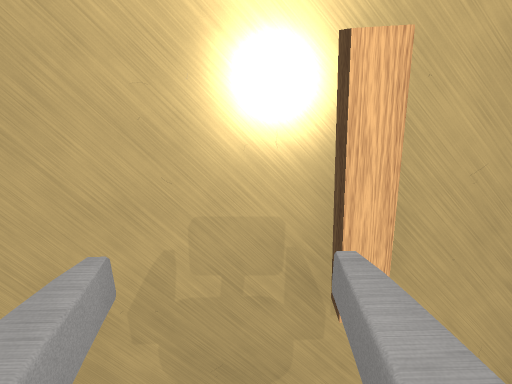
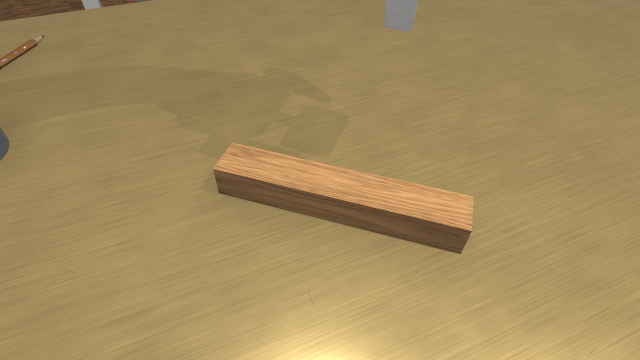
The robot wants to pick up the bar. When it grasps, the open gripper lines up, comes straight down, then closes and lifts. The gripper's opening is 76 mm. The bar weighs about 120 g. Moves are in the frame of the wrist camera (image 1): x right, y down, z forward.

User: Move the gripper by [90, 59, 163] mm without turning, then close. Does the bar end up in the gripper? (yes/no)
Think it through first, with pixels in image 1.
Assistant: Open fingertips: [307, 302] and [401, 299]
Their height above the table: 9 mm
Way in: clear.
The fingers overlap it by 20 mm from their tips.
Width at the pads: 34 mm
Once gripped, the pads press on it head-on.
Weight: about 120 g
Center of mass: [364, 189], 98 mm horizontally from the middle of where it's gripped
The pads can hold that.
Answer: yes

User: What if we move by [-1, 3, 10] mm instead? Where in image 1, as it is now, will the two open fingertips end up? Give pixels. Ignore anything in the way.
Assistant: [119, 276] and [323, 271]

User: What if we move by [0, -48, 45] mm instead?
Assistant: [151, 152] and [312, 148]

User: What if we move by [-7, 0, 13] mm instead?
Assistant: [107, 268] and [306, 263]

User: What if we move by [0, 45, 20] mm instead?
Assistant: [132, 377] and [322, 372]
